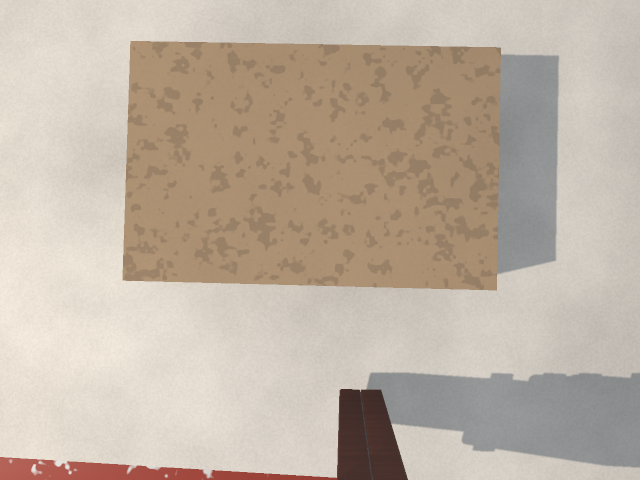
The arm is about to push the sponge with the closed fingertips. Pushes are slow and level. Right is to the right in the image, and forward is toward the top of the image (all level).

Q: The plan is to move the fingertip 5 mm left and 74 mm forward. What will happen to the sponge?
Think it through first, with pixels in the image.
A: The push goes from (360, 411) to (343, 169).
In the image, it goes mostly up.
The center of mass is at (313, 173).
The push's line passes right of the center of mass.
Pushing up, right of the center of mass, turns it counterclockwise.
Answer: It slides, and turns counterclockwise by about 15° (seen from above).
